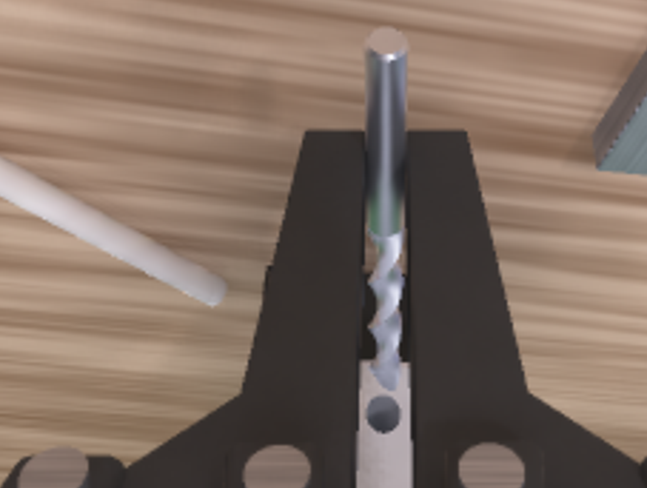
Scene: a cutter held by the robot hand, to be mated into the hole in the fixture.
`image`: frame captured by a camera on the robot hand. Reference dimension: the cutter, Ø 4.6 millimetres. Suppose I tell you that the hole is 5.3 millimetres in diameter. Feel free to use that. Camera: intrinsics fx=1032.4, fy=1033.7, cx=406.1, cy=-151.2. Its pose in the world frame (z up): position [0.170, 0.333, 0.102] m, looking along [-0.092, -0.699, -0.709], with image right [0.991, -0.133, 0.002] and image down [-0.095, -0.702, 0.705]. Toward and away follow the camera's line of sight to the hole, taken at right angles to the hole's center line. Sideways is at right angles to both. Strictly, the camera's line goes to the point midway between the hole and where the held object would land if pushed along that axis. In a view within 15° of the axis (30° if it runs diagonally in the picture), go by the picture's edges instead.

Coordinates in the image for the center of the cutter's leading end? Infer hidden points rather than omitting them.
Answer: [384, 378]

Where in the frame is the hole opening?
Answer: [383, 413]

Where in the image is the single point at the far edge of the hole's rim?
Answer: [390, 396]

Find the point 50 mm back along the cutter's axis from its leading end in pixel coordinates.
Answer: [385, 168]

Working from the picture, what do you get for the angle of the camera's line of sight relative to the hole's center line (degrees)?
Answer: 18°

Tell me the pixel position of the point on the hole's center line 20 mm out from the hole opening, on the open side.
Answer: [404, 367]

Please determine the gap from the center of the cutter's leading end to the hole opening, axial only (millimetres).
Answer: 11.7 mm

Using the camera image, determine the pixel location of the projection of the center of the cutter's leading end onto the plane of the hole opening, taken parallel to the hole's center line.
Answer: [373, 405]

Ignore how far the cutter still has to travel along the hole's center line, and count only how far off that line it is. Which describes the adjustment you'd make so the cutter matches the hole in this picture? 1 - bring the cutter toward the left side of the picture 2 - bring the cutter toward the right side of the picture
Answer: 2

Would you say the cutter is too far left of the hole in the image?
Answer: Yes

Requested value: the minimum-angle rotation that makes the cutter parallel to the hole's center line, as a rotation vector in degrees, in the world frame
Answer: [7, -2, -8]

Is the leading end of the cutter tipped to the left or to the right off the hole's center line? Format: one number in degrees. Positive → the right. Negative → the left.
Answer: +10

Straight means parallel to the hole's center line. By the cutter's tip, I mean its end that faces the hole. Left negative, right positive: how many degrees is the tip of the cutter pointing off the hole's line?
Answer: 10°

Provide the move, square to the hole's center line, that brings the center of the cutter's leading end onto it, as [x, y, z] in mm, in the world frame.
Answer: [1.4, -0.4, 1.2]

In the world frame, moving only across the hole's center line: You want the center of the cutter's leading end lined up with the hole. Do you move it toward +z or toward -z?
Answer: +z

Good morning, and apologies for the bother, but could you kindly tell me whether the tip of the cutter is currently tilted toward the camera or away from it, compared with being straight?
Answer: Toward

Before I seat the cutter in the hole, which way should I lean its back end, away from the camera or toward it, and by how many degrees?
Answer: Toward the camera, by 3 degrees.

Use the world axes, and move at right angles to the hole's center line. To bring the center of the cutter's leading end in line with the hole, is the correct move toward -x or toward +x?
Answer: +x

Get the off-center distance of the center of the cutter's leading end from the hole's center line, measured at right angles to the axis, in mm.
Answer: 1.9 mm

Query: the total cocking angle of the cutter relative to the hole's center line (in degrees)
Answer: 11°
